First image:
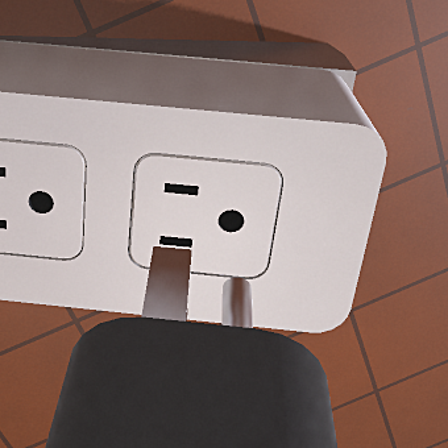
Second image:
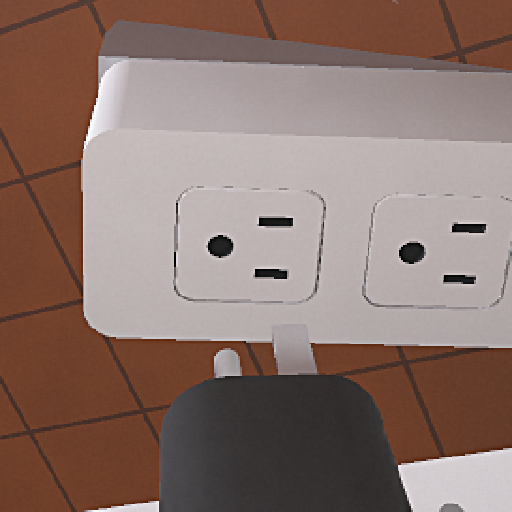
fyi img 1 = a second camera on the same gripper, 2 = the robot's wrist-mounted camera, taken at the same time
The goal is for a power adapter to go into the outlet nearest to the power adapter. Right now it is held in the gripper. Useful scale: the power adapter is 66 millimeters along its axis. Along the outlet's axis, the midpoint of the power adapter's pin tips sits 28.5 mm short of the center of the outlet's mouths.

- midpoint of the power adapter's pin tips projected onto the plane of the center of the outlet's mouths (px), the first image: (200, 200)

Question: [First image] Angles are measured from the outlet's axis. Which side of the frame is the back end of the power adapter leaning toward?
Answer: Left

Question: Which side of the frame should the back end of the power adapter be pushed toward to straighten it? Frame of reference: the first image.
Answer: Right
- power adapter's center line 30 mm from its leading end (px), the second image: (277, 478)
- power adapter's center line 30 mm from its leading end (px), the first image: (191, 441)

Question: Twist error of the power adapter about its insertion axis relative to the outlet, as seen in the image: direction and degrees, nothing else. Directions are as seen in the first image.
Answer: counterclockwise 2.3°

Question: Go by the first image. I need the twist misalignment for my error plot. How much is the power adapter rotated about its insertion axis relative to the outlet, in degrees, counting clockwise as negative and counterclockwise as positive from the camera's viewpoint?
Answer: 2.3°

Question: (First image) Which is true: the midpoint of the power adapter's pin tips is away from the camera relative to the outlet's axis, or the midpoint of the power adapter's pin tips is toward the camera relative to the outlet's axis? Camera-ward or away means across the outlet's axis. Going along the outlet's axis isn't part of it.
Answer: toward

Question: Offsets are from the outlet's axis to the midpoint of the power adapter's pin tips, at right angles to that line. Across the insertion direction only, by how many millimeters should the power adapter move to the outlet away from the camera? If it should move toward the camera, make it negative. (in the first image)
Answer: +4.3 mm
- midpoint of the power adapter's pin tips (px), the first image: (201, 282)
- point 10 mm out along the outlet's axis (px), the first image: (203, 244)
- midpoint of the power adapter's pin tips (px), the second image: (258, 357)
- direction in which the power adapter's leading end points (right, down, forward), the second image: [-0.07, -0.30, 0.95]
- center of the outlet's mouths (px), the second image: (248, 247)
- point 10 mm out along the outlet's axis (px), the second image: (250, 276)

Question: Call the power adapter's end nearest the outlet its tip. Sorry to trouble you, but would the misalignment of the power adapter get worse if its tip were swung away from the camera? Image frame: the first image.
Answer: No

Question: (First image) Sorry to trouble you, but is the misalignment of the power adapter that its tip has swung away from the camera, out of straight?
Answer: No
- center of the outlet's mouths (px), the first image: (203, 218)
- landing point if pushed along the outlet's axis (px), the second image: (252, 264)

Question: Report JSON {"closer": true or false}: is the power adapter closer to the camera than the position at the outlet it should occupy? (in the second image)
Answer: {"closer": false}

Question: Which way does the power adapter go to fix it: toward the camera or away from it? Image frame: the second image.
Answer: Toward the camera, 4.3 mm.

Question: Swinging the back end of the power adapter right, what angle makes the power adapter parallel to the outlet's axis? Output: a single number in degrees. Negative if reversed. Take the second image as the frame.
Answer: -2.9

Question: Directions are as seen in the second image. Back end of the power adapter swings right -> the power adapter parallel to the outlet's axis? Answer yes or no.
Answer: no

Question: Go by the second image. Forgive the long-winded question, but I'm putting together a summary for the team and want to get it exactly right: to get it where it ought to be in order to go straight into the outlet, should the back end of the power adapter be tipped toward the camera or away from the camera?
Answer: Away

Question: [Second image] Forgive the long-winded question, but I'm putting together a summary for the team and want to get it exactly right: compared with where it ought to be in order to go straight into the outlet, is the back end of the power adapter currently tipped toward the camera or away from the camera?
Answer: Toward
